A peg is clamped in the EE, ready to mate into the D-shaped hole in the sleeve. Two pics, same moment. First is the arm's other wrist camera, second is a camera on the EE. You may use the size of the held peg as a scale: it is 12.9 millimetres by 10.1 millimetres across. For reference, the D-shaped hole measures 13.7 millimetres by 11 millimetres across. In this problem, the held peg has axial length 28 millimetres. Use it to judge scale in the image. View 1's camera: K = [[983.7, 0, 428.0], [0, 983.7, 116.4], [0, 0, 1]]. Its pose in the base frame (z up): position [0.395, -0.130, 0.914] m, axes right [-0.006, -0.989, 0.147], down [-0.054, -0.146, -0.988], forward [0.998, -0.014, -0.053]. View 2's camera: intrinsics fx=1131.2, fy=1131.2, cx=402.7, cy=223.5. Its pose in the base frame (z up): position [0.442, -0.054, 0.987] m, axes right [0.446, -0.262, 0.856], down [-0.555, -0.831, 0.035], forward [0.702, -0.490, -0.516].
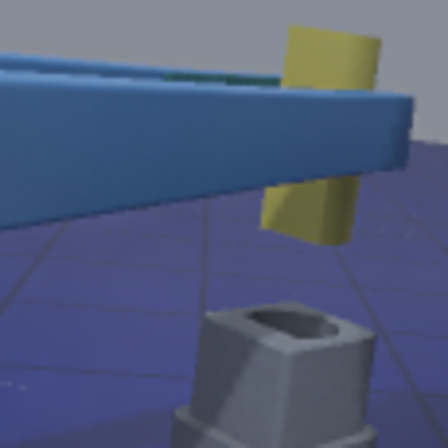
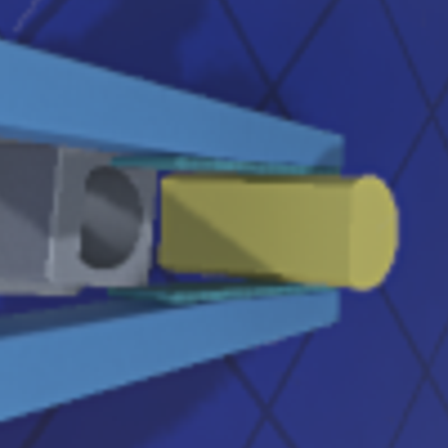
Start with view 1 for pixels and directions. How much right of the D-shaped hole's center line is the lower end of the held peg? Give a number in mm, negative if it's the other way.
0

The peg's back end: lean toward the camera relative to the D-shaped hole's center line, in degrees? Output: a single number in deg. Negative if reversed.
0

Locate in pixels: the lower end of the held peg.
(305, 233)

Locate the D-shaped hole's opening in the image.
(291, 323)

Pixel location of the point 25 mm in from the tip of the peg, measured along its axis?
(332, 56)

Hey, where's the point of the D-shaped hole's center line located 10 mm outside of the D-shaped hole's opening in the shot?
(301, 252)

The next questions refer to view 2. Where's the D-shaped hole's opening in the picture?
(107, 218)

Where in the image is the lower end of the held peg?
(181, 222)

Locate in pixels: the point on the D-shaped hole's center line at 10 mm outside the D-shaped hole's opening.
(163, 220)

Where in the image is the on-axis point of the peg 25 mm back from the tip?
(343, 231)

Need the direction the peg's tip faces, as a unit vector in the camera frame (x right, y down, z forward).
[-0.85, -0.04, 0.52]

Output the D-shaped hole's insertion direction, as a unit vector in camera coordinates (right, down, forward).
[-0.86, -0.03, 0.52]

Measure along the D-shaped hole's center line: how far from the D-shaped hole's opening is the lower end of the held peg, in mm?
13 mm

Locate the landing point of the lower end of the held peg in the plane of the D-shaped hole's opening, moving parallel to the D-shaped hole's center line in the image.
(109, 218)

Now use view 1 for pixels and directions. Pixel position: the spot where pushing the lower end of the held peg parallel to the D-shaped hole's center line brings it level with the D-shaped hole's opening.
(292, 322)

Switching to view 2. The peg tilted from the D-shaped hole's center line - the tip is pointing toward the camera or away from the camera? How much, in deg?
0 deg
